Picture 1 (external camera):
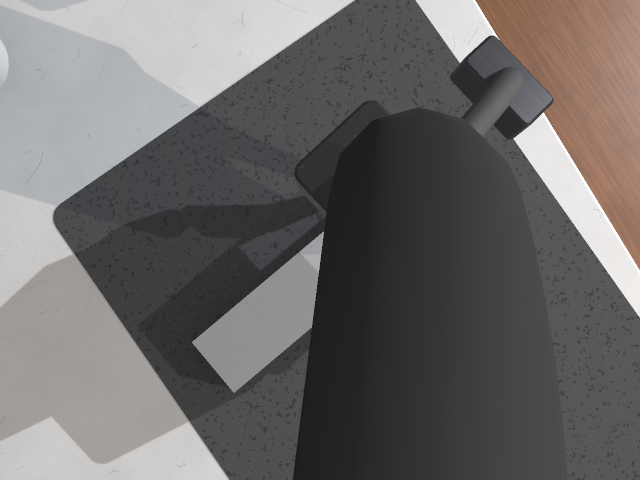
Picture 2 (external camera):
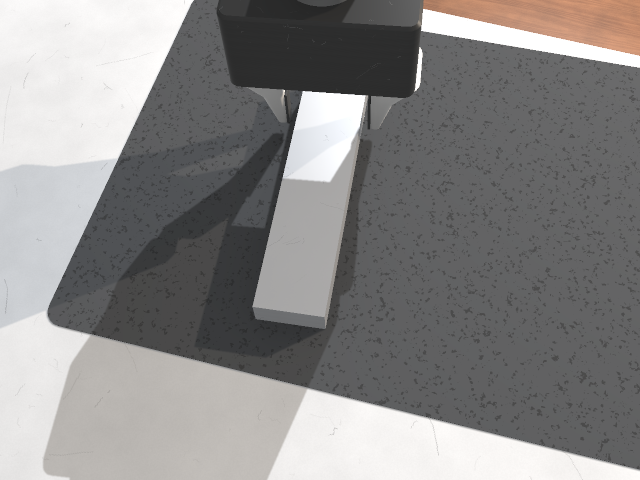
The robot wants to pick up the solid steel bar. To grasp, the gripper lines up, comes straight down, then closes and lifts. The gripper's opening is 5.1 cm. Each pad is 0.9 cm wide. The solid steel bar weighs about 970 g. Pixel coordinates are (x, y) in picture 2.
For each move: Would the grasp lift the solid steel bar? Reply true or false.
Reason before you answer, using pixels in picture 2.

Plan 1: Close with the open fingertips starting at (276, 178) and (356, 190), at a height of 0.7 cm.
Way in: clear.
The fingers overlap it by 1.0 cm from their tips.
Width at the pads: 4.1 cm
Once gripped, the pads press on it head-on.
Weight: about 970 g
Center of mass: (316, 189), 0.5 cm horizontally from the middle of where it's gripped
The pads can hold that.
Answer: true
